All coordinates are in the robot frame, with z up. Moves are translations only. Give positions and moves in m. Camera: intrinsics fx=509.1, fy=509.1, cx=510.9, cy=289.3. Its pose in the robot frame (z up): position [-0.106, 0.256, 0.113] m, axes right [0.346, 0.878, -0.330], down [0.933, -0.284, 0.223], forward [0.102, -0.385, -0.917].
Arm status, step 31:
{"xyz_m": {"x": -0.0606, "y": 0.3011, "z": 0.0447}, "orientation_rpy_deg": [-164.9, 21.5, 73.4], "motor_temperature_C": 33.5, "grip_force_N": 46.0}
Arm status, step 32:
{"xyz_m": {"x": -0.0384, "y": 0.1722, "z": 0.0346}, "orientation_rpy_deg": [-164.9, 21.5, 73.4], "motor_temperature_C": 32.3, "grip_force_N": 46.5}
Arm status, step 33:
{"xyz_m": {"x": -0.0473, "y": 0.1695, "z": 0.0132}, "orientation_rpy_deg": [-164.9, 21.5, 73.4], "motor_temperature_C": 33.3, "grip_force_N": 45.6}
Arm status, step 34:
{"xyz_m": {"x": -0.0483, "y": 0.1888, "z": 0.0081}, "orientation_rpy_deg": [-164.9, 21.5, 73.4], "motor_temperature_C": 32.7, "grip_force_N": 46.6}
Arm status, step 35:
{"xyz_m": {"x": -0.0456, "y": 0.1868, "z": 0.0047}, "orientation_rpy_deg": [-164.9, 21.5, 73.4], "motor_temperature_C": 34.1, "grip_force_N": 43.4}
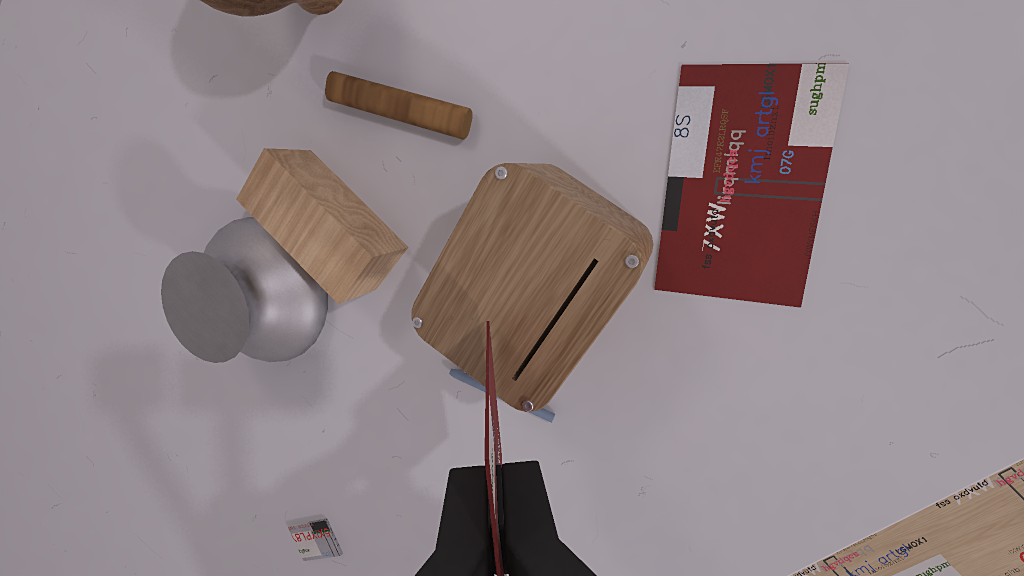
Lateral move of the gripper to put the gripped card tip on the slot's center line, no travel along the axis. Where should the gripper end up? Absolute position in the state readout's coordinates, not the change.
{"x": -0.0633, "y": 0.2164, "z": 0.0047}

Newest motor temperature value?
34.1 C

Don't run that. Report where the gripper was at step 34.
{"x": -0.0483, "y": 0.1888, "z": 0.0081}
